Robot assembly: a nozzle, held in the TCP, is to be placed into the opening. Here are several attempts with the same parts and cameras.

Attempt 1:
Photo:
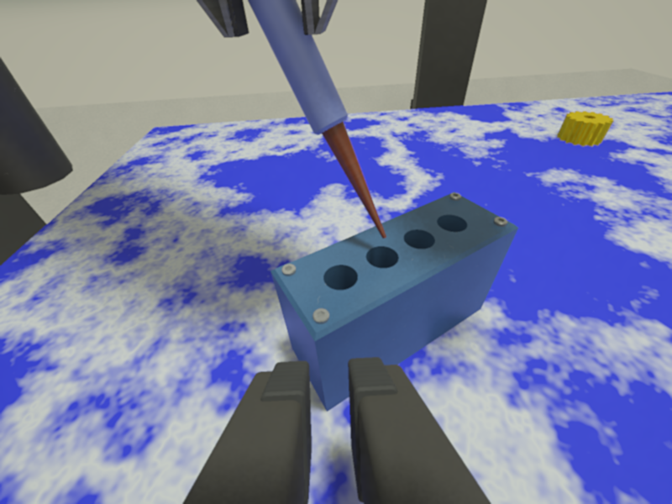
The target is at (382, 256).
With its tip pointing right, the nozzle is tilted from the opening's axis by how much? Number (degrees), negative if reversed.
+28

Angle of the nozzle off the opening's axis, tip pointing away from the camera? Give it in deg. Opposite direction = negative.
-17

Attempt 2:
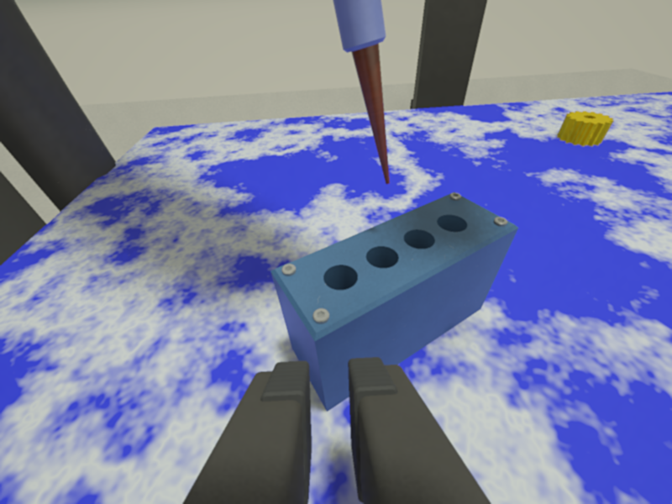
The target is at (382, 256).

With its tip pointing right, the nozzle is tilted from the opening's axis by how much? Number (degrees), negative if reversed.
+13

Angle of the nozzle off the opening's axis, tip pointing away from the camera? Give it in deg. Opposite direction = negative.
-6

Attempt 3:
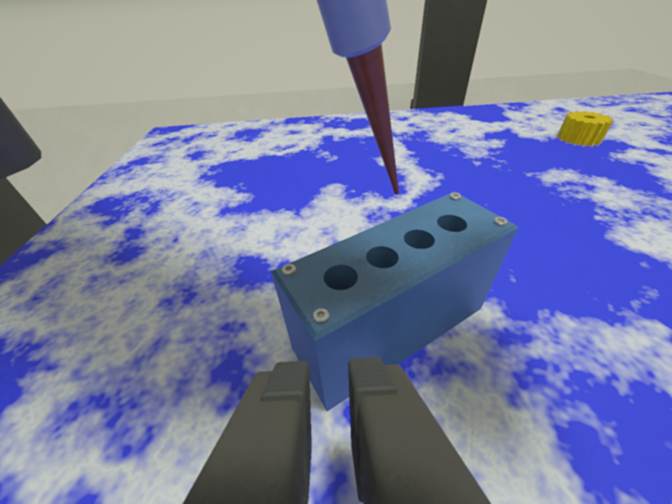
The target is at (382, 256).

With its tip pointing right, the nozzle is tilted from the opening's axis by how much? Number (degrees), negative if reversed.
+14

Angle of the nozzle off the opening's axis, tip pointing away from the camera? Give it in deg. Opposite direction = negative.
+12

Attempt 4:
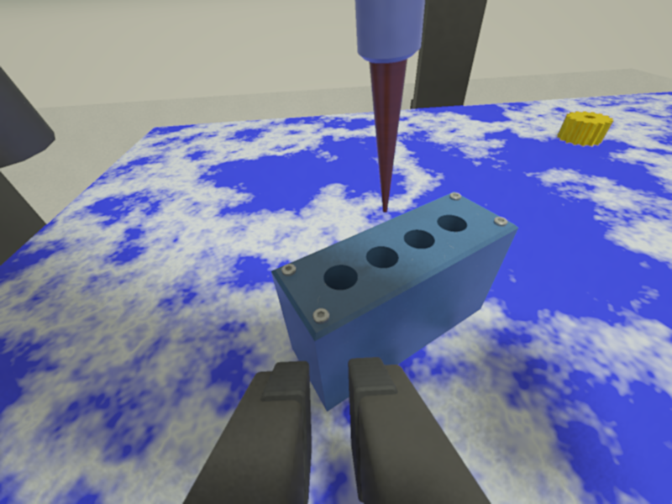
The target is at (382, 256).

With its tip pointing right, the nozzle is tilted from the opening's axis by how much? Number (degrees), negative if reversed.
+3

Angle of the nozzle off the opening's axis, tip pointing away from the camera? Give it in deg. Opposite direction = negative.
+7

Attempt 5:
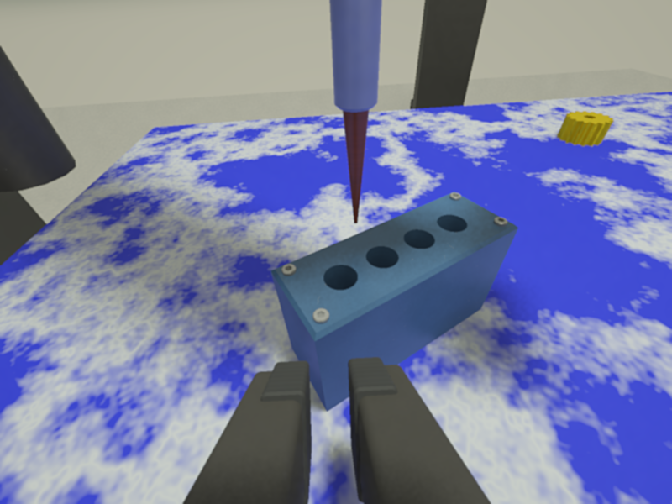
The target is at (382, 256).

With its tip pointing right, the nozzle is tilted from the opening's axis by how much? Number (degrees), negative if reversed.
0

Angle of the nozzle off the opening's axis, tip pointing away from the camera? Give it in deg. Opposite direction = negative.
0

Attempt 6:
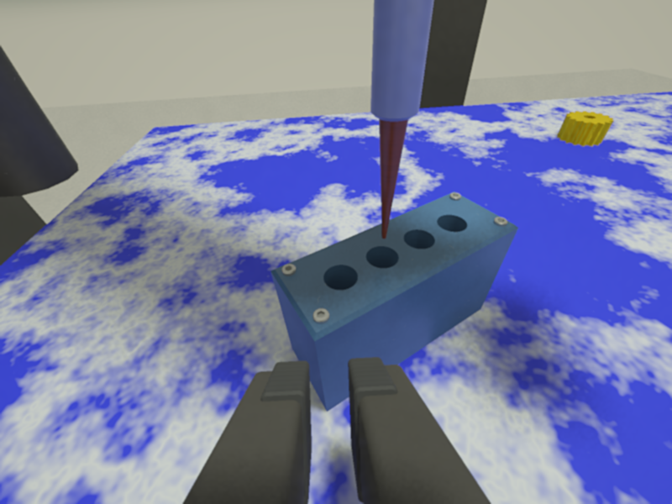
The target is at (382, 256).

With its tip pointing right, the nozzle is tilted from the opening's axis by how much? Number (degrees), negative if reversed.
0

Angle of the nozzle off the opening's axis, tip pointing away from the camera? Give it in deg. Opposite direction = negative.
0

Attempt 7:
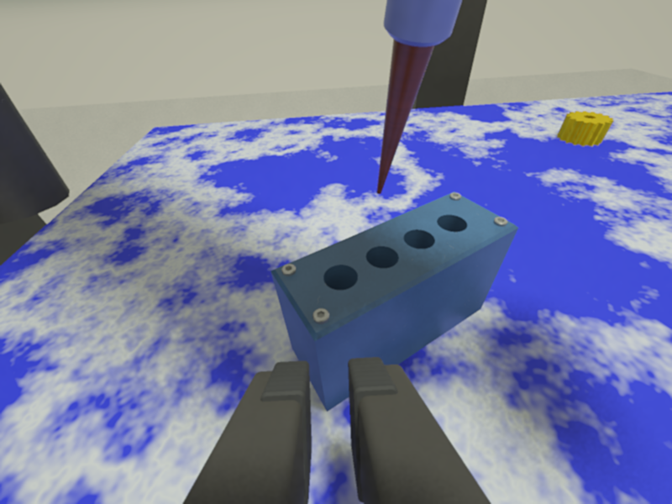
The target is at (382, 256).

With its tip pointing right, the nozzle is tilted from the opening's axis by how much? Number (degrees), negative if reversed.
-7

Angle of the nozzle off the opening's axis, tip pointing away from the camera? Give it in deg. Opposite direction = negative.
+15

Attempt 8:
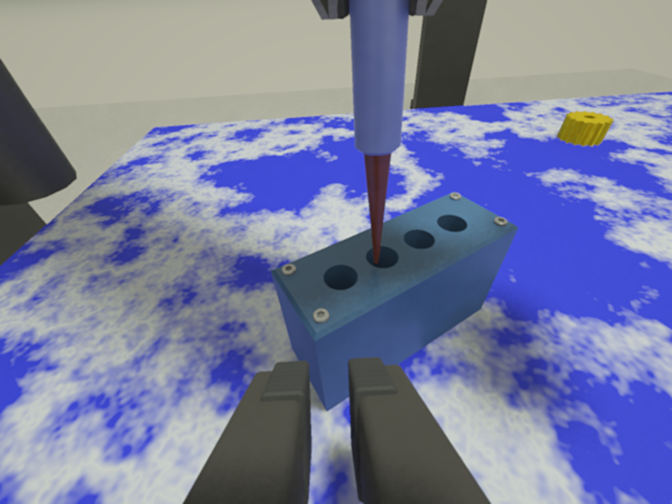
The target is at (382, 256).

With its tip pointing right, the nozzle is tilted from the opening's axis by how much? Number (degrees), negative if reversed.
+2

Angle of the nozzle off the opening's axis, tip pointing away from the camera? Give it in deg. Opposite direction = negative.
-2
